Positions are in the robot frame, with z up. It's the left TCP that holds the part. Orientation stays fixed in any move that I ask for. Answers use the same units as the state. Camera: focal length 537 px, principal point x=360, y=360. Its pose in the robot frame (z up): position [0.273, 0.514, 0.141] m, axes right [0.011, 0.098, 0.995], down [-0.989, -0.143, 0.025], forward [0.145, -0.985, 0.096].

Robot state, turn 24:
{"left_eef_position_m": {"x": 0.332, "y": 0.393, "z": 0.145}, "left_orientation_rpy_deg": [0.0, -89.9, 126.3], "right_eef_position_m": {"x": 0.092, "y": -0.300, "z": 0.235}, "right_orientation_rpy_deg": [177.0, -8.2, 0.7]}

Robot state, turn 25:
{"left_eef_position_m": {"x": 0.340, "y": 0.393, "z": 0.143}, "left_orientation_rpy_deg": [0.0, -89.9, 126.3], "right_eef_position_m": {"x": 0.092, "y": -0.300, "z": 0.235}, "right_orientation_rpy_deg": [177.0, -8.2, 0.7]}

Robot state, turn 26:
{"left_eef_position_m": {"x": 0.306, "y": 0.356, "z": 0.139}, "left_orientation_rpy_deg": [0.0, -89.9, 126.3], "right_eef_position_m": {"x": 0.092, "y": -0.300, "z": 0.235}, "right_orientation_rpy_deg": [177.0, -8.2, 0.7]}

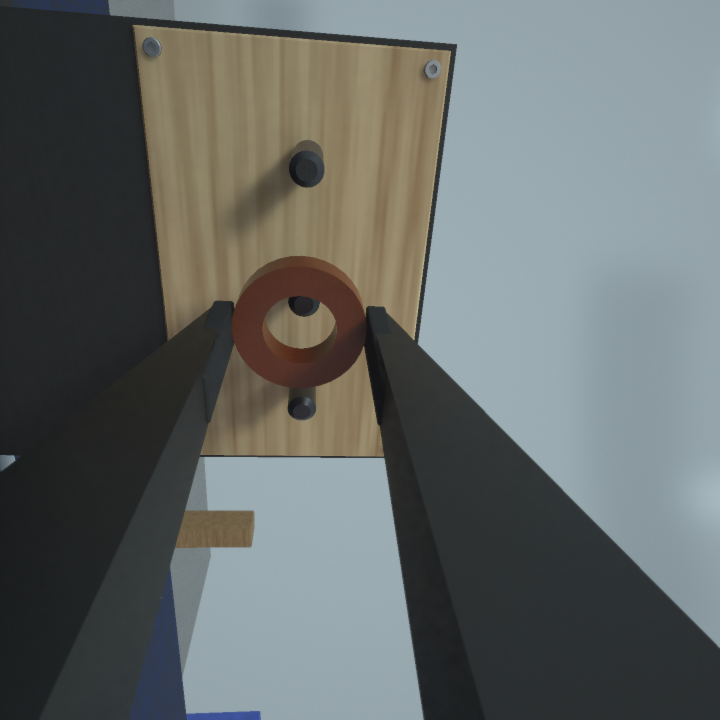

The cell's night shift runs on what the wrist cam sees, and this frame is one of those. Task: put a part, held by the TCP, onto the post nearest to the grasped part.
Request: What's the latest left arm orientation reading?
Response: [0.0, -89.9, 126.3]
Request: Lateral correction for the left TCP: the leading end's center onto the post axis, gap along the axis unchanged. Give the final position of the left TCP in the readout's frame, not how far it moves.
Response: {"x": 0.306, "y": 0.356, "z": 0.140}
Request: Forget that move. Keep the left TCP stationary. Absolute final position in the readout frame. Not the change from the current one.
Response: {"x": 0.306, "y": 0.356, "z": 0.139}
